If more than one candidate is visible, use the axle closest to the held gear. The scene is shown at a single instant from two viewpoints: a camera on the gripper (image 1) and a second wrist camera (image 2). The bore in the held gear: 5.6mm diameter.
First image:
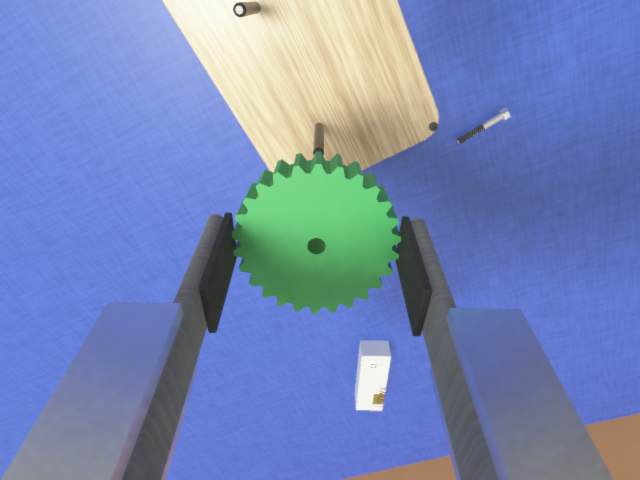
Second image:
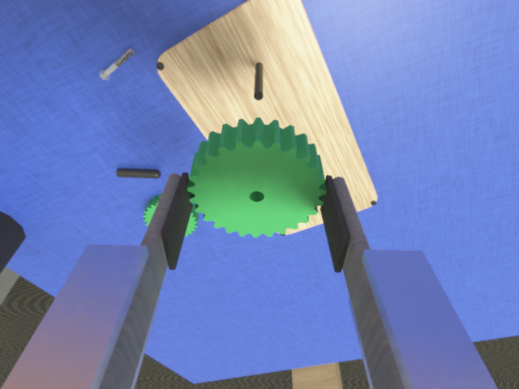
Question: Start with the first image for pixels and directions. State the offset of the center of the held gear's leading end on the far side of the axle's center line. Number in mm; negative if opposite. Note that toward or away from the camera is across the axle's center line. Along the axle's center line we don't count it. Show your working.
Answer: The first image: leading end at (316,227), axle at (318,153)
The second image: leading end at (257,172), axle at (258,96)
Let g be the gap along the axis, d the offset away from the first image's camera, and s the offset to the right in the first image
s ≈ -0.1 mm
In the first image it looks 23.7 mm out along the axis: 0.33 g + 0.94 d = 23.7
In the second image it looks 28.6 mm out along the axis: 0.42 g - 0.91 d = 28.6
Solving: g = 69.7 mm, d = 0.7 mm
So: 0.7

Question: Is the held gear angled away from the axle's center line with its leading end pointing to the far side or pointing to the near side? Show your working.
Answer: If it were straight, the held gear would be seen about 30° from end-on
It's seen about 26° from end-on
Its rear end leans 30 - 26 = 4° to the near side, so its leading end points to the far side
So: Far side
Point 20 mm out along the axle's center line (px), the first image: (318,169)
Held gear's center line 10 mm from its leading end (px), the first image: (316,241)
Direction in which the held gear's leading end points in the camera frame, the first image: [0.00, -0.46, 0.89]
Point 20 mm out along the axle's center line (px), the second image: (258,114)
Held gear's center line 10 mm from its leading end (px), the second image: (256,190)
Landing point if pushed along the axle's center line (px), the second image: (258,95)
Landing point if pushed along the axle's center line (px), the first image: (318,155)
